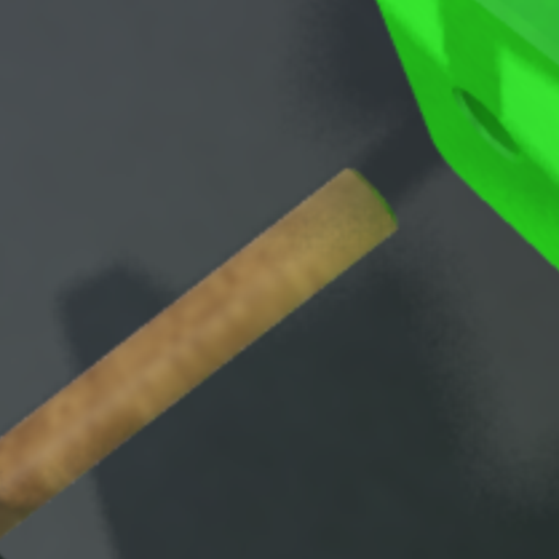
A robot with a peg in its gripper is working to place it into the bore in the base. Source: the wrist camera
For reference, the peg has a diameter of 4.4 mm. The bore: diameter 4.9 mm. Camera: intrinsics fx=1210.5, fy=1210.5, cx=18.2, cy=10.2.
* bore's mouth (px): (486, 125)
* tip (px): (375, 195)
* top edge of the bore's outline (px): (457, 92)
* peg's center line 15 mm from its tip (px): (170, 355)
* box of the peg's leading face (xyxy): [349, 165, 401, 226]
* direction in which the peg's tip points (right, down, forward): [0.79, -0.61, 0.01]
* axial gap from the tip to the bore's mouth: 7.5 mm
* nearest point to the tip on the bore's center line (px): (383, 204)
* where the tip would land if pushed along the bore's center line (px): (477, 116)
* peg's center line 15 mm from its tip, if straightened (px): (169, 355)
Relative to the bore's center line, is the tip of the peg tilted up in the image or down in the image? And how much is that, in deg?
0°
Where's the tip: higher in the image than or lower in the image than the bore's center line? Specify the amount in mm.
0.7 mm higher
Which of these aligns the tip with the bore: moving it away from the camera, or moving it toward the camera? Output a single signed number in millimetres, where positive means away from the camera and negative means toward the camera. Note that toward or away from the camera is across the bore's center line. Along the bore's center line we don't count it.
-0.2
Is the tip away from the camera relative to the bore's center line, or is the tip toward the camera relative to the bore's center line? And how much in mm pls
0.2 mm away
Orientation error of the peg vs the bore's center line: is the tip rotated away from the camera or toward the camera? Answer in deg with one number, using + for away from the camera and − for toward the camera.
0
